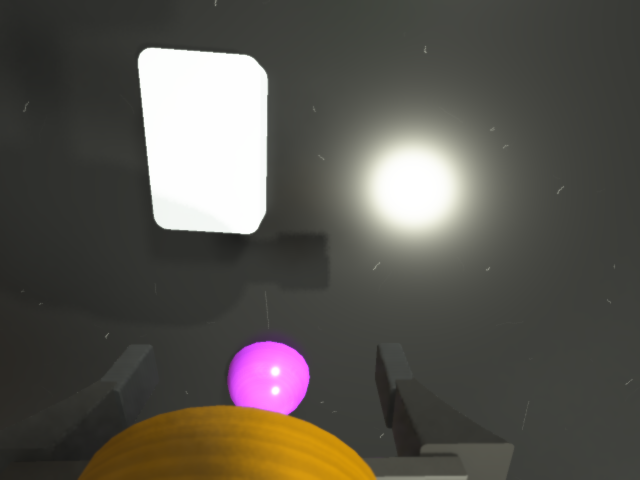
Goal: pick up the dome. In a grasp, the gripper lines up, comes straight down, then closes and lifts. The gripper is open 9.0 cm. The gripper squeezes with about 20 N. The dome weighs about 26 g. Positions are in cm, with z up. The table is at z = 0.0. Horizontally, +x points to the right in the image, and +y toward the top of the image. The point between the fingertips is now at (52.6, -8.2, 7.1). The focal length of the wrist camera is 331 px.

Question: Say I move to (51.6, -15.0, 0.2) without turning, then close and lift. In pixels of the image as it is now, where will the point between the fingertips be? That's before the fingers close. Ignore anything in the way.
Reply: (270, 375)

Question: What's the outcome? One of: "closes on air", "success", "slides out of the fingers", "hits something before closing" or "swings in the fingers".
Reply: success
